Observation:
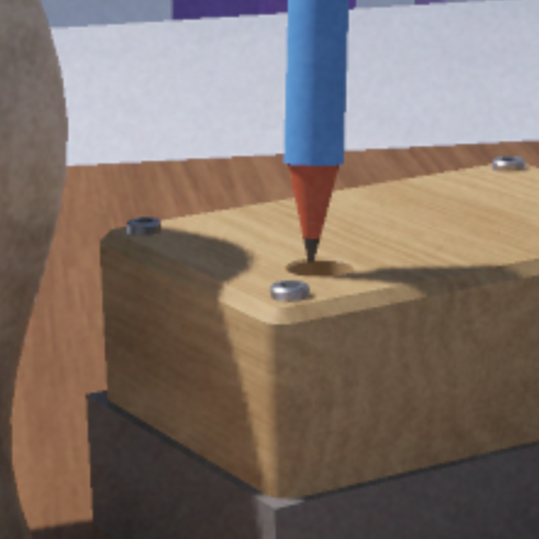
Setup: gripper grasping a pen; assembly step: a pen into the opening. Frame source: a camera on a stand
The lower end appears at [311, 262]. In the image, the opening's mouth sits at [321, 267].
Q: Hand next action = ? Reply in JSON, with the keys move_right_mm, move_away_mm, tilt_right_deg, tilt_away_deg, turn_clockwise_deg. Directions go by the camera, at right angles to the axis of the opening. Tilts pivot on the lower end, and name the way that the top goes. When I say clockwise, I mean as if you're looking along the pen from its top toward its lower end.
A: {"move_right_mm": 1.3, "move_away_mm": 4.4, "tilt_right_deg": -3, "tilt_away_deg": -9, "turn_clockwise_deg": 0}
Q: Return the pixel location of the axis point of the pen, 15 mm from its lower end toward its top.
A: [314, 144]
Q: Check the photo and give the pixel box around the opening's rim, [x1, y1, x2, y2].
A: [287, 258, 354, 276]
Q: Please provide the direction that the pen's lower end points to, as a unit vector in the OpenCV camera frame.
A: [-0.02, 0.98, 0.19]
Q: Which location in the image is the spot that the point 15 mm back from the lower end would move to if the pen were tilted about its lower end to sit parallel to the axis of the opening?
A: [308, 147]
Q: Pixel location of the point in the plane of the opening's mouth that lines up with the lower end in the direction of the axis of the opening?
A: [311, 276]
